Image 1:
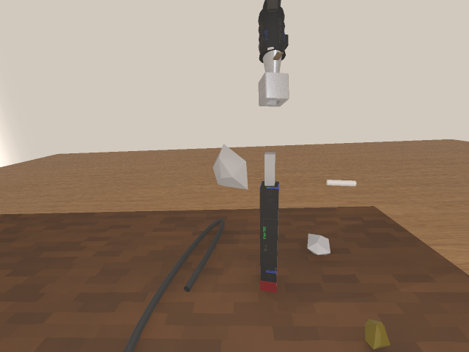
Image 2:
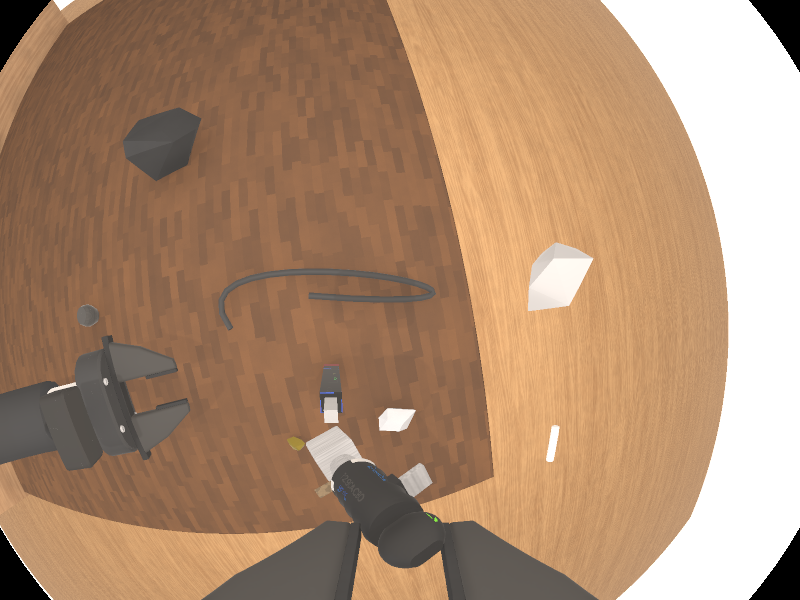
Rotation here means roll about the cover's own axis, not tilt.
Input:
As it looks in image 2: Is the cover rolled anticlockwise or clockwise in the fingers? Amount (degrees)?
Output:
25° anticlockwise

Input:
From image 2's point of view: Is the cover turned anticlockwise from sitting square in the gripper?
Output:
yes
